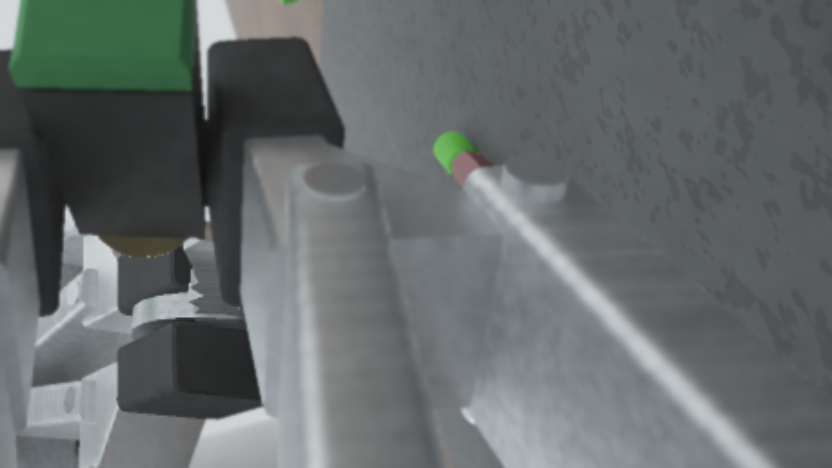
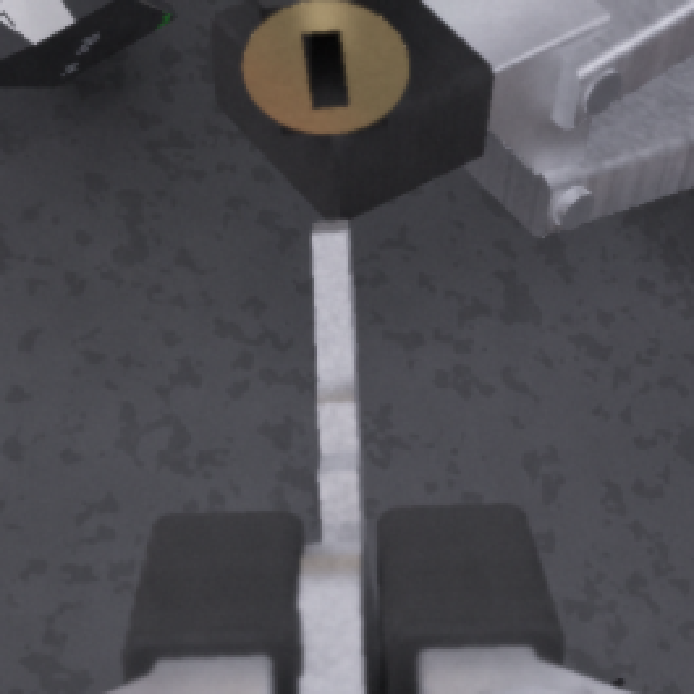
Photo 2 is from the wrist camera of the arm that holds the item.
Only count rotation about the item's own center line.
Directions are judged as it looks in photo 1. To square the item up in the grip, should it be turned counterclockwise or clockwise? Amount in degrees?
counterclockwise, 5 deg

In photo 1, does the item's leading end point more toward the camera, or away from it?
toward

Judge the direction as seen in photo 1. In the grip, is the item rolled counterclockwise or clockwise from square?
clockwise
